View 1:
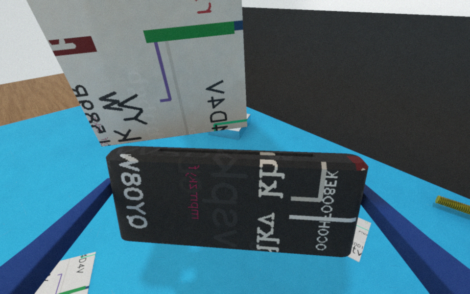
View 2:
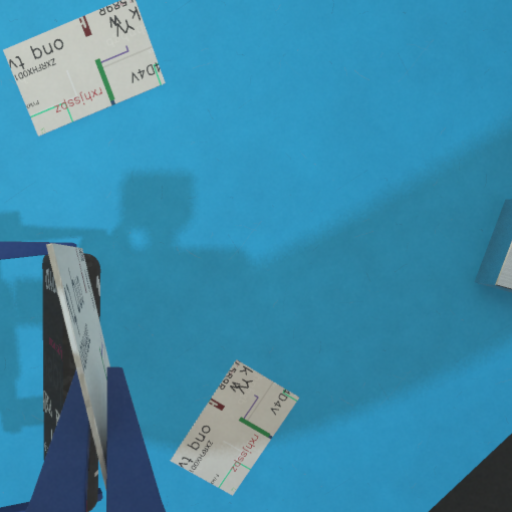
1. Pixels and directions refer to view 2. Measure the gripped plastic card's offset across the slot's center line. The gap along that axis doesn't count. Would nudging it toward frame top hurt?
Yes
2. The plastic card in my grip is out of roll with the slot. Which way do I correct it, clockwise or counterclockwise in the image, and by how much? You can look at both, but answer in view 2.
Clockwise, by 13.4°.
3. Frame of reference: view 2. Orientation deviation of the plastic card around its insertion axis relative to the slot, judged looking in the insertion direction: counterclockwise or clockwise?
counterclockwise
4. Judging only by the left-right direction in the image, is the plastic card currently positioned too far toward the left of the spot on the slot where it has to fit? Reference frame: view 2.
No
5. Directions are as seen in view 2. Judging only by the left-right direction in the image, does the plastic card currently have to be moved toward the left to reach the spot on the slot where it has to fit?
Yes
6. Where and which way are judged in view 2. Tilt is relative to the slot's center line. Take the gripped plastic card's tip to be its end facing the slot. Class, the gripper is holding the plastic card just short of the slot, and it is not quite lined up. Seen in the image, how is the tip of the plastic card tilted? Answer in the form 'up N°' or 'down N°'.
down 2.5°
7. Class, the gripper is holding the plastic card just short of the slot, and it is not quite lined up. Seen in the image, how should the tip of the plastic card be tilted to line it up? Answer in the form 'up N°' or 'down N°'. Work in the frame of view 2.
up 2.5°
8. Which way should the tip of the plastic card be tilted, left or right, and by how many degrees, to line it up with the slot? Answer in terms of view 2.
Left, 18.4 degrees
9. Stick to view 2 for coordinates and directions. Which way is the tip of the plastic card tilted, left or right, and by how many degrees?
Right, 18.4 degrees
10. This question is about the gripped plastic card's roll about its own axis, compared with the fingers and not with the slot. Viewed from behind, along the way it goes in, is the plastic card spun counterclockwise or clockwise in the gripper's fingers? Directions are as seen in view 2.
counterclockwise
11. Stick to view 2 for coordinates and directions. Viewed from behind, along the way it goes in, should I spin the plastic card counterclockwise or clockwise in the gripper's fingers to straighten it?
clockwise
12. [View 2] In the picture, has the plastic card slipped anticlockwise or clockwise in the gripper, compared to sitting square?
anticlockwise
